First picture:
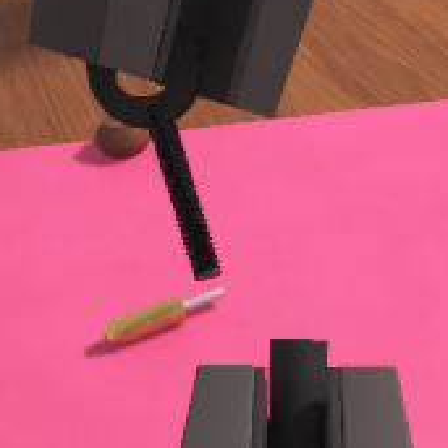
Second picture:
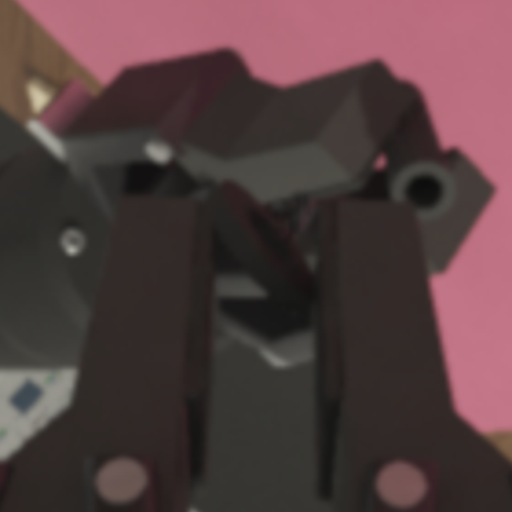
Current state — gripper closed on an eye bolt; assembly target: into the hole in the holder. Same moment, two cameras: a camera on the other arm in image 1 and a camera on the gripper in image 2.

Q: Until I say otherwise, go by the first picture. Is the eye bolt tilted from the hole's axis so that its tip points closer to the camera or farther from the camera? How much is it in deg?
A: closer, 6 degrees
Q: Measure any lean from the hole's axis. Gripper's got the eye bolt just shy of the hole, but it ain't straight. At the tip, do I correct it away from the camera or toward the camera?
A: Away
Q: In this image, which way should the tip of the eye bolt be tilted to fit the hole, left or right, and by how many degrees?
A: Left, 18 degrees
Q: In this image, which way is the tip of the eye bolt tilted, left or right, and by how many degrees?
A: Right, 18 degrees
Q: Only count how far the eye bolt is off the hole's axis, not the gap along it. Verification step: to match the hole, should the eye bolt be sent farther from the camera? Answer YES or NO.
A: YES
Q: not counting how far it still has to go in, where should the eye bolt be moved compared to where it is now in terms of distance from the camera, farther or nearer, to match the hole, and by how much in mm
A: farther, 13.3 mm
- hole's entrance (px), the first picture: x=299, y=339
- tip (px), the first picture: x=208, y=276
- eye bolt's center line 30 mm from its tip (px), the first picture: x=156, y=107
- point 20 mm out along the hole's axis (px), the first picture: x=301, y=228
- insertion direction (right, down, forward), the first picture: [-0.02, 1.00, 0.00]
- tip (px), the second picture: x=300, y=207
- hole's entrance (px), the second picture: x=423, y=191
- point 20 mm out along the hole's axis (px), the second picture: x=439, y=247
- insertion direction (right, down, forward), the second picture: [0.00, -0.40, 0.92]
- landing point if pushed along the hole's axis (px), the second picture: x=299, y=182
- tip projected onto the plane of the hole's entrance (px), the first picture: x=207, y=335
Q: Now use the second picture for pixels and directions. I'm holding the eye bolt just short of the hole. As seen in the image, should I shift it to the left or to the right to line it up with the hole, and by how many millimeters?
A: To the right, 19.8 mm
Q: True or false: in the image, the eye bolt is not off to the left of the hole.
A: False
